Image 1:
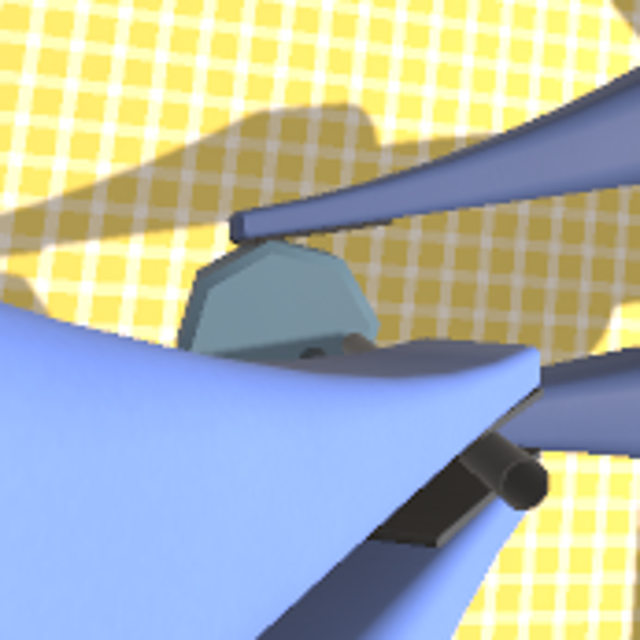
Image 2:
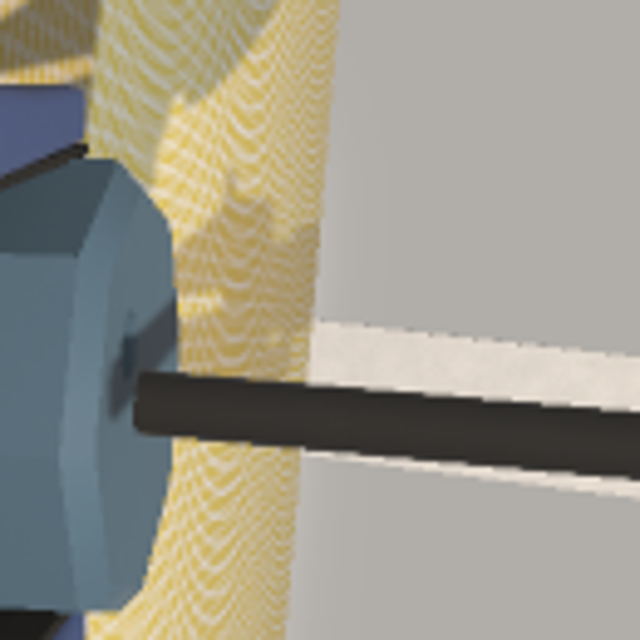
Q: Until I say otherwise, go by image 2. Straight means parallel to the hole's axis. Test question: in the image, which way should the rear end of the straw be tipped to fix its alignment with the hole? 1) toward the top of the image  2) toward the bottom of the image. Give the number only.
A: 1
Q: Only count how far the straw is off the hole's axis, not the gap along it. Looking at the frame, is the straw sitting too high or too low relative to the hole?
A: Too low
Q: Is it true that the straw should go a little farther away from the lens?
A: Yes
